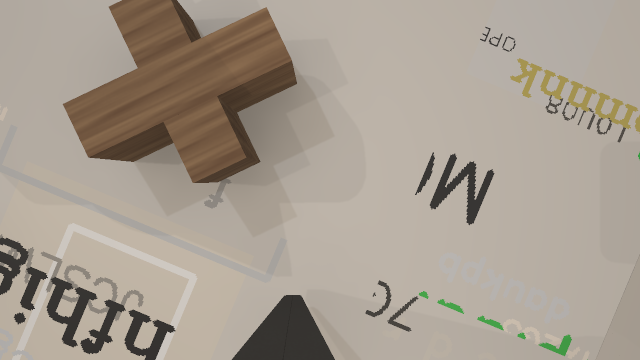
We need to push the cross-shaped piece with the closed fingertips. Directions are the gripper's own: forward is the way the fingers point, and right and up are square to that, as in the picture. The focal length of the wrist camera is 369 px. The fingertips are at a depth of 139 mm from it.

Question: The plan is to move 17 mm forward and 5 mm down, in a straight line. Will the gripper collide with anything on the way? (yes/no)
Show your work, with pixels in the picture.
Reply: Path of the gripper's tip: (293, 298) to (296, 284)
Height above the table: 10 mm to -8 mm
After 10 mm, a finger hits the table at (300, 294).
Answer: yes
